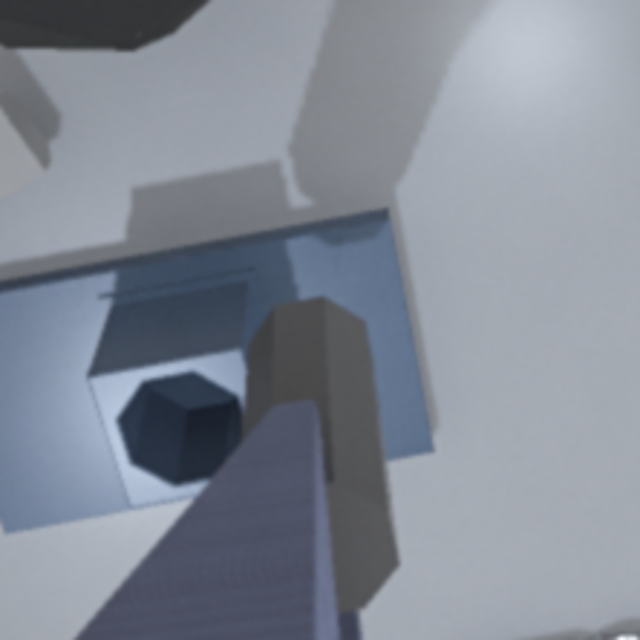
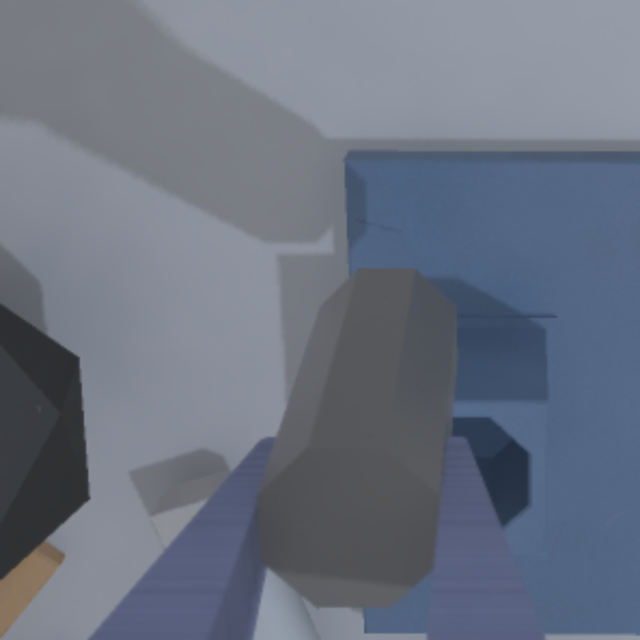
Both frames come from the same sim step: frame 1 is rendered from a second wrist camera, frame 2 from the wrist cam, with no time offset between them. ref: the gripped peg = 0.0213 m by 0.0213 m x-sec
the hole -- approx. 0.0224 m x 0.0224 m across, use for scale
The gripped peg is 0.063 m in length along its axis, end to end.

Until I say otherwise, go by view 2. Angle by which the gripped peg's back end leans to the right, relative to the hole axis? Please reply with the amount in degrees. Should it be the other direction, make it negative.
+1
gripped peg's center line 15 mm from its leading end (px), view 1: [313, 391]
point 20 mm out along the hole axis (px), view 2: [456, 540]
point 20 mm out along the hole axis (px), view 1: [174, 486]
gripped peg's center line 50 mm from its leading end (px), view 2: [360, 478]
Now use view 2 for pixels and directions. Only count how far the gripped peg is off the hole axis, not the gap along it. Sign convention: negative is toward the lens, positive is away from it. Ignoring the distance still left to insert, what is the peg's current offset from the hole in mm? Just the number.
-24
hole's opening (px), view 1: [184, 430]
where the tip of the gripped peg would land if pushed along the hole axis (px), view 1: [311, 350]
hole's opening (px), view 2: [461, 480]
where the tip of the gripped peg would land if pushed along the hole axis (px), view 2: [389, 330]
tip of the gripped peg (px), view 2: [389, 333]
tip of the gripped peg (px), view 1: [311, 353]
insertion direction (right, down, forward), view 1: [-0.10, -0.45, 0.89]
